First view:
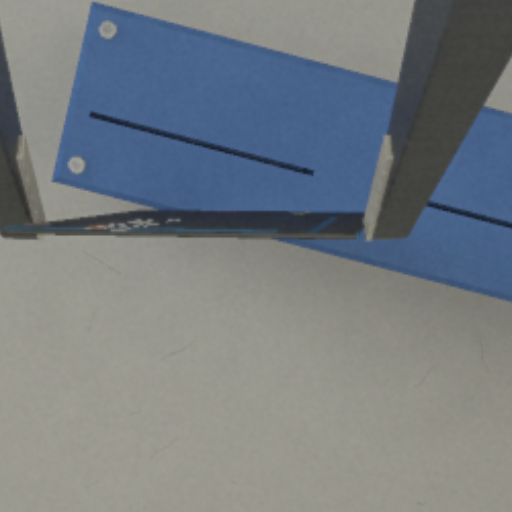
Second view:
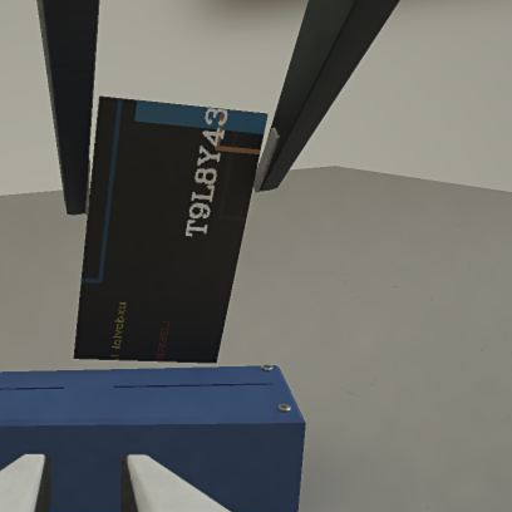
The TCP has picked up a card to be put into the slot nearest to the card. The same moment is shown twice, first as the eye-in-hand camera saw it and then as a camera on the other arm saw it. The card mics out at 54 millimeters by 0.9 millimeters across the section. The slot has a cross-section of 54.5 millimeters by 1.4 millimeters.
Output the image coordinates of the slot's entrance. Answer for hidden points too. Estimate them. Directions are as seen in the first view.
(201, 143)
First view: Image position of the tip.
(253, 212)
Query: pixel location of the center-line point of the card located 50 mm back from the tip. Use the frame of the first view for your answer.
(215, 222)
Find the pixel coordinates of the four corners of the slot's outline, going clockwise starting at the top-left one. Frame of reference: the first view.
(94, 112), (310, 169), (308, 175), (92, 118)
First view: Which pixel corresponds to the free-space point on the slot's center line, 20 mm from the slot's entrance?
(199, 144)
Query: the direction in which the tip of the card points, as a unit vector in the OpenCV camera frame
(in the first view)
[0.19, -0.15, 0.97]
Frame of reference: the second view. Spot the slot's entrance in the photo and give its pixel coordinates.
(191, 385)
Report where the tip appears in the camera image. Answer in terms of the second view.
(146, 361)
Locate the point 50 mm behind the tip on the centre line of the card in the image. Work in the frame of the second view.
(167, 223)
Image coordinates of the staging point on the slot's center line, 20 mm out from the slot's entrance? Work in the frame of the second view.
(191, 331)
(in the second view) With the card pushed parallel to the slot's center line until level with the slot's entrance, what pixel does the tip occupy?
(146, 372)
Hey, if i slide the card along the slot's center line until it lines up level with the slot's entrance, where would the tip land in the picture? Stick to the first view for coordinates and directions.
(253, 211)
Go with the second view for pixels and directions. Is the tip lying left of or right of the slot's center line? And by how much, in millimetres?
Left, 16 mm
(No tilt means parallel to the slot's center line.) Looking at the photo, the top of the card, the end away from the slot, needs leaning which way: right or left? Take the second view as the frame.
left
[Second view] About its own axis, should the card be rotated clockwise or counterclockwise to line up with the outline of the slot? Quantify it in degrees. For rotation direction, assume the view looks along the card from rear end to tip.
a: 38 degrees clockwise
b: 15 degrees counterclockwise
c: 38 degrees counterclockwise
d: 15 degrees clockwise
d
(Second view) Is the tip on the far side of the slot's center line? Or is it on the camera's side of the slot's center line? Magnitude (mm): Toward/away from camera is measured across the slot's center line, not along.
Far side, 12 mm
